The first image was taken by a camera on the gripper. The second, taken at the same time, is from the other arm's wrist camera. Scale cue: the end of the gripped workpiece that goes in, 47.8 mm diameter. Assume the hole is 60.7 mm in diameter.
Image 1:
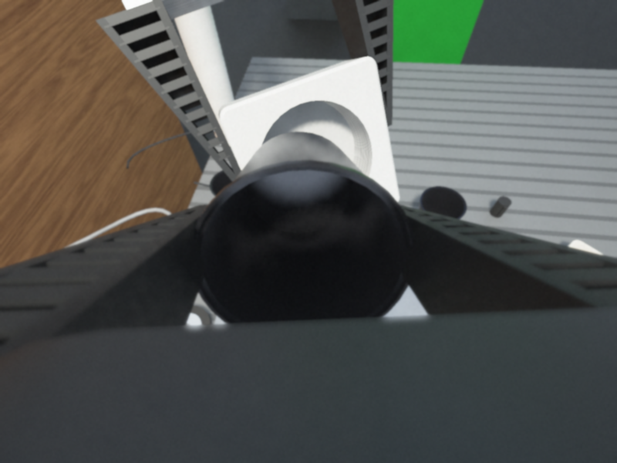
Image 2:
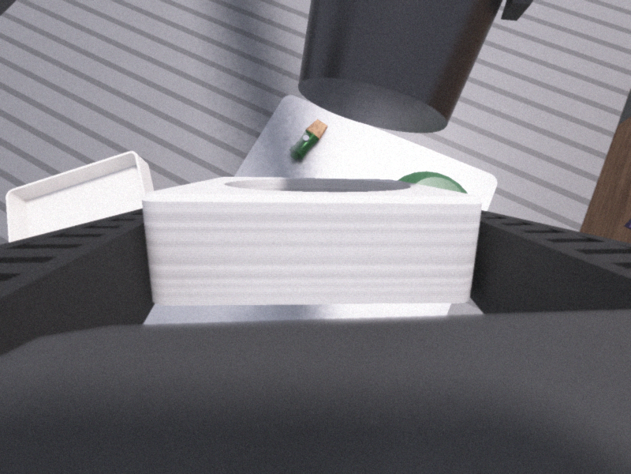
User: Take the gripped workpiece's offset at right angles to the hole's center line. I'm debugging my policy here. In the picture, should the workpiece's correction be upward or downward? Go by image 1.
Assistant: Upward

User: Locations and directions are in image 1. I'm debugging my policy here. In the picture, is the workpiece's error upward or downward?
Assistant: Downward

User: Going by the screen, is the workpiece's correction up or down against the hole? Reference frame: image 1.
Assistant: The correction is up on the screen.

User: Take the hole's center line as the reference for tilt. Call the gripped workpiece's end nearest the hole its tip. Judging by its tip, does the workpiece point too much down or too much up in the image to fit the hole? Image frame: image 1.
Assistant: up

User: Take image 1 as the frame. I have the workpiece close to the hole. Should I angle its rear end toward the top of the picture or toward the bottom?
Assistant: Top

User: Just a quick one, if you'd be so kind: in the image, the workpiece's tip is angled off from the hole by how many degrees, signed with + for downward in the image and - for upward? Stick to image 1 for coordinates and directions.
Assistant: -7°

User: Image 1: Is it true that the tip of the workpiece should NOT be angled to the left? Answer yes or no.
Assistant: no

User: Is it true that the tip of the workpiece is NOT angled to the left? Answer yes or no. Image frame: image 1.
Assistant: yes

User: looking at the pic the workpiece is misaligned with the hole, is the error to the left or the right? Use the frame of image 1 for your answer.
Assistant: to the left
